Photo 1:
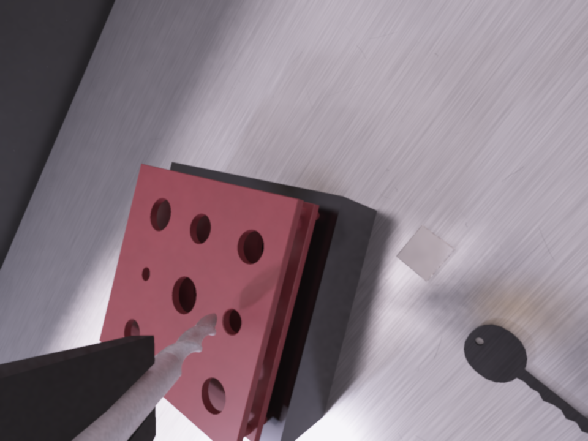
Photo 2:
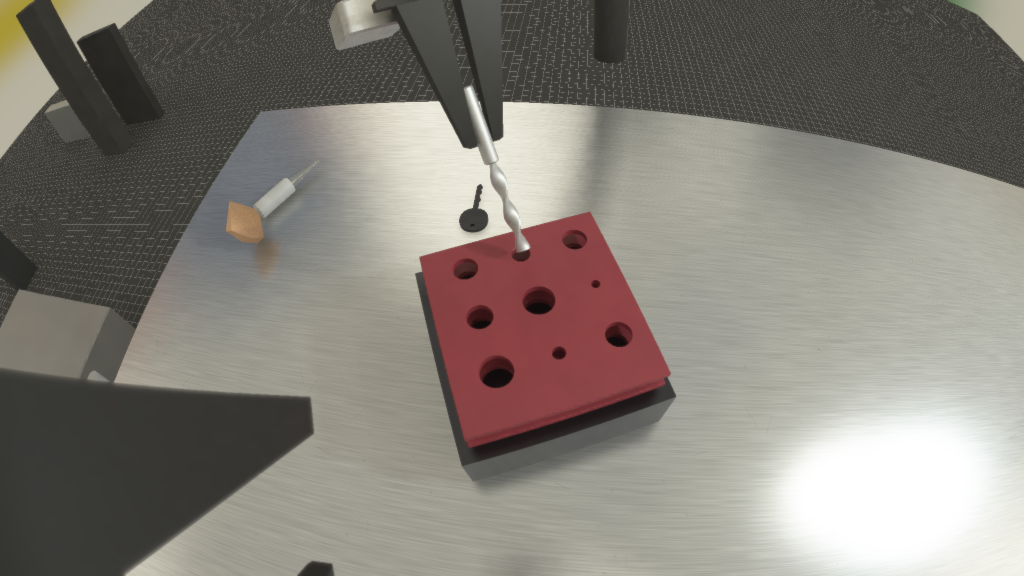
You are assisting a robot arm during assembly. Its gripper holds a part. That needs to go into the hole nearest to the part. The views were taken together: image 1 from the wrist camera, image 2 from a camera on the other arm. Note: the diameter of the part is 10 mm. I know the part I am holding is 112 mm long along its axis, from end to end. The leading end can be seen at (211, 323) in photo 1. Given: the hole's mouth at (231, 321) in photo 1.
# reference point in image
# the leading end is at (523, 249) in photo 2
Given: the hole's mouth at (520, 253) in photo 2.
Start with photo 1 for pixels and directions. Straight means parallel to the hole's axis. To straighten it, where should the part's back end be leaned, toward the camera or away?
It should be leaned away from the camera.
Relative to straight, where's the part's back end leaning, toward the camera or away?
It's leaning toward the camera.
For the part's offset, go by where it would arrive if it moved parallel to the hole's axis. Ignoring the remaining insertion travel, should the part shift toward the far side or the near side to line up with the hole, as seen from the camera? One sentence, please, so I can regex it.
It should shift toward the near side.
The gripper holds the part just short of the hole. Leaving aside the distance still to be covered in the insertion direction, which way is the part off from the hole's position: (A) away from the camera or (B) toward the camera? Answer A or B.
A
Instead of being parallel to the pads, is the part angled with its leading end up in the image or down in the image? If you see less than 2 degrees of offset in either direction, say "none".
down
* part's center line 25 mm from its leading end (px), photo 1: (198, 336)
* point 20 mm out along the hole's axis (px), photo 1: (200, 328)
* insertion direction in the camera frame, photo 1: [0.54, 0.11, 0.84]
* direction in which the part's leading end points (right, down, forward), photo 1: [-0.04, 0.09, 0.99]
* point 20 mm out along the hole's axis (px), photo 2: (519, 235)
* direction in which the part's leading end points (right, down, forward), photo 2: [0.32, 0.85, 0.41]
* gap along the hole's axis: 9.3 mm
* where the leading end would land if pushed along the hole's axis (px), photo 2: (523, 258)
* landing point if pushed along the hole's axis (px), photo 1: (225, 320)
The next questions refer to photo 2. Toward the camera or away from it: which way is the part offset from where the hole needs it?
Toward
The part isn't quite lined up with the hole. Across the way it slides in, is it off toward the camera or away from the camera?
toward
